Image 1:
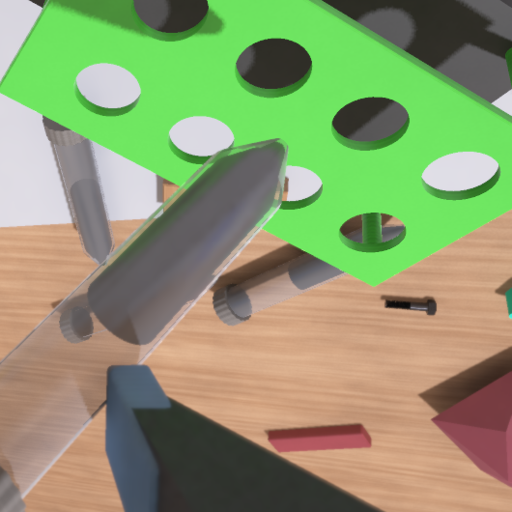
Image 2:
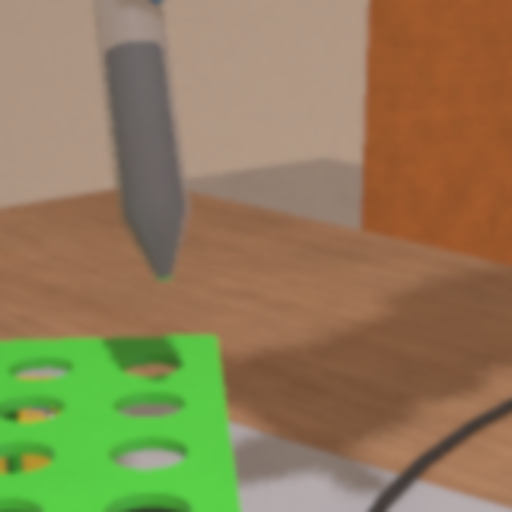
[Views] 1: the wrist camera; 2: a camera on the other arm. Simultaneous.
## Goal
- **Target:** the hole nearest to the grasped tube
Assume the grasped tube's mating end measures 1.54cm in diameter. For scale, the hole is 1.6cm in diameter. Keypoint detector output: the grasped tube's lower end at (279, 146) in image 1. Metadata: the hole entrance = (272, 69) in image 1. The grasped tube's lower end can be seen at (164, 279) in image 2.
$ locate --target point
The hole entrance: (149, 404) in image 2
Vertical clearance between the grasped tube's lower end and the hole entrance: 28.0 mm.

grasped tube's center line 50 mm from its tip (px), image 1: (128, 304)
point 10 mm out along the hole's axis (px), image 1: (270, 99)
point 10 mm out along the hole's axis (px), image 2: (147, 361)
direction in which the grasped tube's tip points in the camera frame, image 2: [0.19, 0.98, -0.08]
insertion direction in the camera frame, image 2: [-0.05, 0.94, 0.33]
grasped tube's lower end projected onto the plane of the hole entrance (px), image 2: (168, 402)
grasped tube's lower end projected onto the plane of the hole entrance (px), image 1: (284, 55)
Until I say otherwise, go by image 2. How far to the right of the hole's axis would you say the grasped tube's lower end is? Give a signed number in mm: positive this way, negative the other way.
4.2
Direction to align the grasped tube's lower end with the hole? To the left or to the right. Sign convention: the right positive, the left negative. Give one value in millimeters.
-4.2
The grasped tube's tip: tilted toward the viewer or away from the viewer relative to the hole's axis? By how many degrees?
toward, 26°
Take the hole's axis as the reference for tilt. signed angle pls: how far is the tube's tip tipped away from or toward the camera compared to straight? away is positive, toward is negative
-26°
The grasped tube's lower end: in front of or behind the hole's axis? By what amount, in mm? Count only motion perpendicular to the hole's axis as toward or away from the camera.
behind, 0.4 mm
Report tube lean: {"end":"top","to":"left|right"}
{"end":"top","to":"left"}
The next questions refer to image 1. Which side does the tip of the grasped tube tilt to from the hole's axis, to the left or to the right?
right
